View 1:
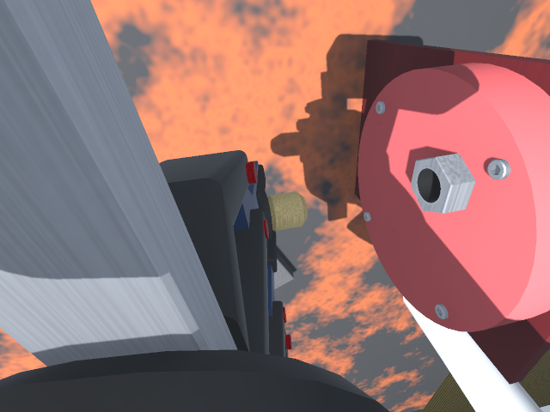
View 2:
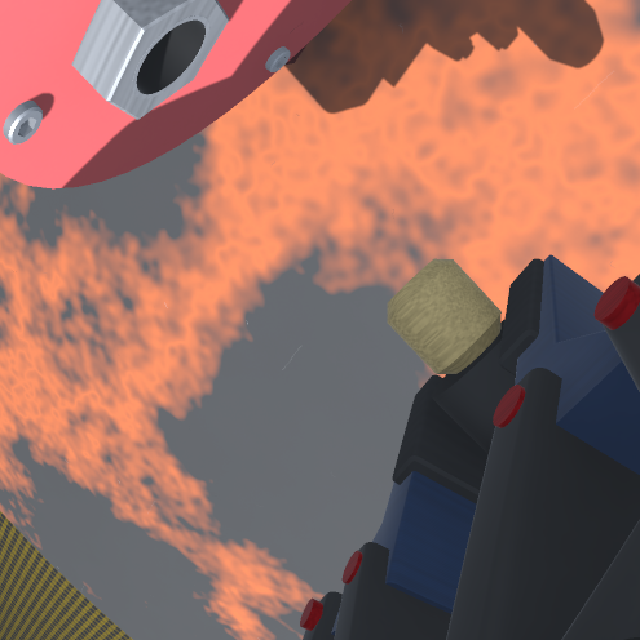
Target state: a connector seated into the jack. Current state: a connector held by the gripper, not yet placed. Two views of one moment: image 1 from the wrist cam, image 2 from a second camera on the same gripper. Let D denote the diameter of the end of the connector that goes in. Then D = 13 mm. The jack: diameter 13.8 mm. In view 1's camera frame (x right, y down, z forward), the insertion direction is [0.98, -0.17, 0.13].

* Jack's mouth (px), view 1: x=428, y=185
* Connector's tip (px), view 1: x=303, y=208
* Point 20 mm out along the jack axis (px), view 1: x=381, y=194
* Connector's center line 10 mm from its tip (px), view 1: x=277, y=212
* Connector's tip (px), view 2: x=410, y=280
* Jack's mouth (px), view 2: x=171, y=57
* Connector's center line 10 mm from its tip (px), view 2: x=458, y=331
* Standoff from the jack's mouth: 0.0510 m
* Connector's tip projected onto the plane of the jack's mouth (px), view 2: x=170, y=58
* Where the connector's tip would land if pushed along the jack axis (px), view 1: x=428, y=185
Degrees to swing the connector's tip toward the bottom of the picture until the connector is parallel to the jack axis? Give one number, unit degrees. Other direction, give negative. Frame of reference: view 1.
-1
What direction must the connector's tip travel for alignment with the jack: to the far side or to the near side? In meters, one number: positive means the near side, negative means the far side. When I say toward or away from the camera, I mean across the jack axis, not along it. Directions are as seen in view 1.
-0.0003
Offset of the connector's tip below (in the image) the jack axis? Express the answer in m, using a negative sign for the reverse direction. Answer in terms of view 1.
-0.0001
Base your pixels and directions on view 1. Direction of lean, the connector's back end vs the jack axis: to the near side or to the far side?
Near side
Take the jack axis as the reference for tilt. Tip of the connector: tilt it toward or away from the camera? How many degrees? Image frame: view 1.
Toward, 5°
